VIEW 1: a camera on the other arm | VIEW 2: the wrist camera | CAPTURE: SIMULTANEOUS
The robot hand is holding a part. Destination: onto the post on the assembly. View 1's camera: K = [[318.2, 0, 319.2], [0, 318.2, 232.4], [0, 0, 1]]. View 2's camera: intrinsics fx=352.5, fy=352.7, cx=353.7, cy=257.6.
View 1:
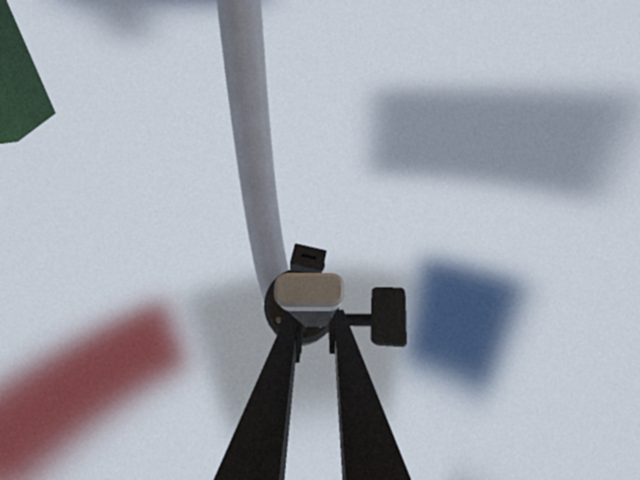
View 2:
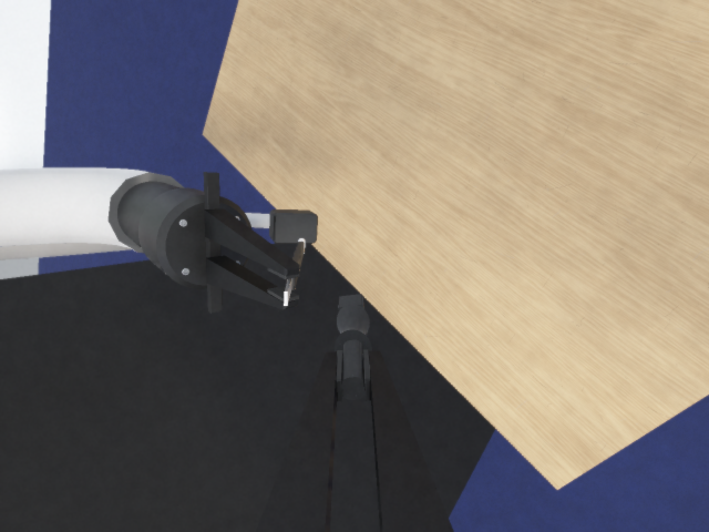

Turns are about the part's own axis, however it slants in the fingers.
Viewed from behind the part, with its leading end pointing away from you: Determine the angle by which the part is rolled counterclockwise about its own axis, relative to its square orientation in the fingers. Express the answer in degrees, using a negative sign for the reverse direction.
6.0

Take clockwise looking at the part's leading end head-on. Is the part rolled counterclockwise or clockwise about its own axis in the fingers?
clockwise

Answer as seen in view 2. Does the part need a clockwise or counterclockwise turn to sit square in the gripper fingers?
clockwise

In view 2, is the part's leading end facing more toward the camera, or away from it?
away
